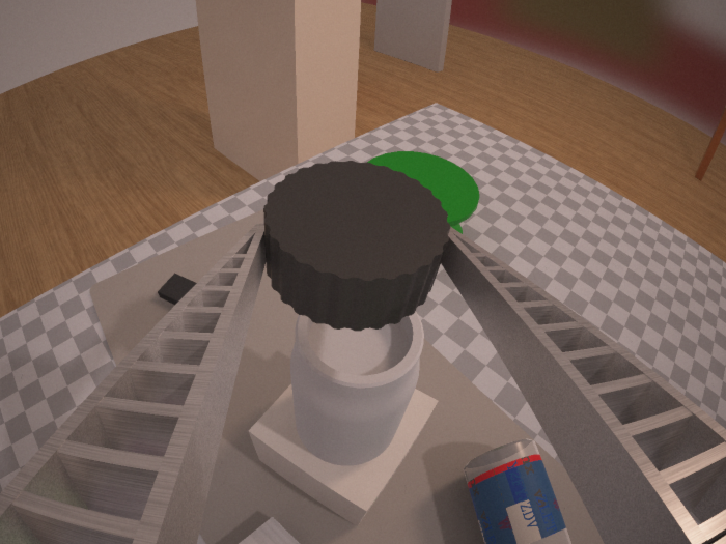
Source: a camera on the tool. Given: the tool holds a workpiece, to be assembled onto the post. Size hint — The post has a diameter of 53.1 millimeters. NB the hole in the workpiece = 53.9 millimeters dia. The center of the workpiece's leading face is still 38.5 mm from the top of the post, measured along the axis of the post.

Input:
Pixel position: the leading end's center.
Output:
(350, 261)
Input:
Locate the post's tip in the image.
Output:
(360, 328)
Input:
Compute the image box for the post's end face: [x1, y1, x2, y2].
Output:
[297, 282, 421, 384]
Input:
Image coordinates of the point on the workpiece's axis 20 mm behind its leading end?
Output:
(357, 216)
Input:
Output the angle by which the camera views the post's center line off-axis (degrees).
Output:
36°
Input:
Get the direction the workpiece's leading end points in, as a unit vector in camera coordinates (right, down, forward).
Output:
[-0.05, 0.76, 0.65]
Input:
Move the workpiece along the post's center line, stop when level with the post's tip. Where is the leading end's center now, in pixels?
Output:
(345, 327)
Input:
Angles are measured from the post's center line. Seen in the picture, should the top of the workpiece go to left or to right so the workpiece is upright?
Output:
left
